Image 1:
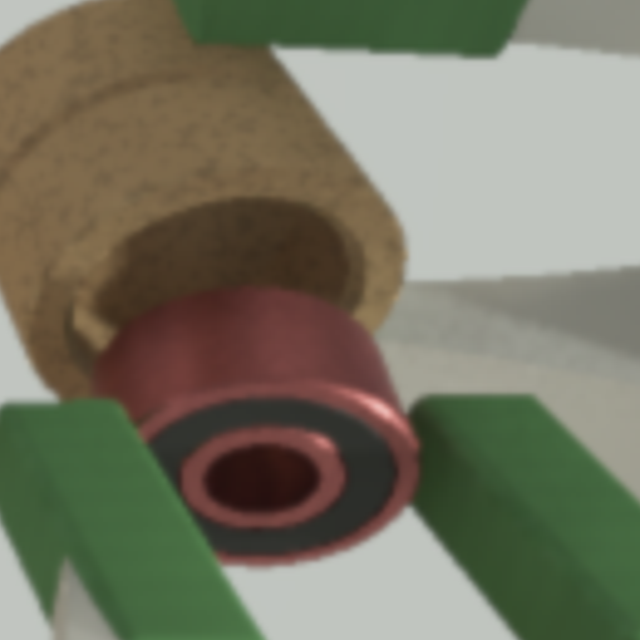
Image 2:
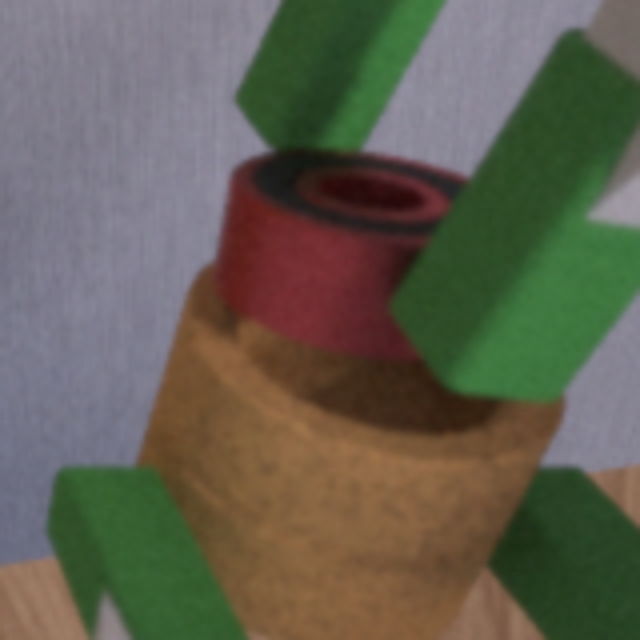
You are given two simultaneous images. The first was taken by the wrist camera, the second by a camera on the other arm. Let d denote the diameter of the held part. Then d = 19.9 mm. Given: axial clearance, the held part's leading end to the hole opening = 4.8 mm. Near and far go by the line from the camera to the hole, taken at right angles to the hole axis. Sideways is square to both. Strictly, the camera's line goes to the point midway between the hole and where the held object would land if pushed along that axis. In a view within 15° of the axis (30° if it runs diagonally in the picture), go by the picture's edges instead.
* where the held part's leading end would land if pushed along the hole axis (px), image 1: (208, 338)
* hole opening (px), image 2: (368, 339)
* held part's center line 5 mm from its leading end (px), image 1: (249, 435)
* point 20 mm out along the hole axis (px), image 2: (454, 129)
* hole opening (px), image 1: (213, 306)
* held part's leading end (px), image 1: (234, 384)
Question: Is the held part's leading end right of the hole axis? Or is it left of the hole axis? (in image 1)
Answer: left
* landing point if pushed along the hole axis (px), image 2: (329, 343)
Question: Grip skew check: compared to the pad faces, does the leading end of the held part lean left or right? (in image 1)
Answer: right
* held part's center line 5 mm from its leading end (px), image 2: (360, 240)
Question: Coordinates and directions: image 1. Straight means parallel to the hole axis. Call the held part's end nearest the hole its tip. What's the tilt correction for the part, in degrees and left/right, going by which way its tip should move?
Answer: 9.9° left
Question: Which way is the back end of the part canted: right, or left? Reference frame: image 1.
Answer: It's canted left.
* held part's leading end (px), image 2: (347, 297)
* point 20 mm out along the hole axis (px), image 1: (338, 522)
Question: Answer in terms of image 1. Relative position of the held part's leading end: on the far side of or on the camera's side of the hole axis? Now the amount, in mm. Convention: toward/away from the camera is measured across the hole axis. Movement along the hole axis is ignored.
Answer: 3 mm to the far side
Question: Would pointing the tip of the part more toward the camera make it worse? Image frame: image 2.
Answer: Yes
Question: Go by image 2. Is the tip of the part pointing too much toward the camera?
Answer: Yes
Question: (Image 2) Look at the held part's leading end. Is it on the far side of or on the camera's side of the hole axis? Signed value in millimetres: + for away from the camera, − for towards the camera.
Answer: -2
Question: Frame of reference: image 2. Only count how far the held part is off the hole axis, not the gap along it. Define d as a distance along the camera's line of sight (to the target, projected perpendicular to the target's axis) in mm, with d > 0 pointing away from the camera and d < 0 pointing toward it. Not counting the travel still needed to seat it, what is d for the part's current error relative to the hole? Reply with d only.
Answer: -2
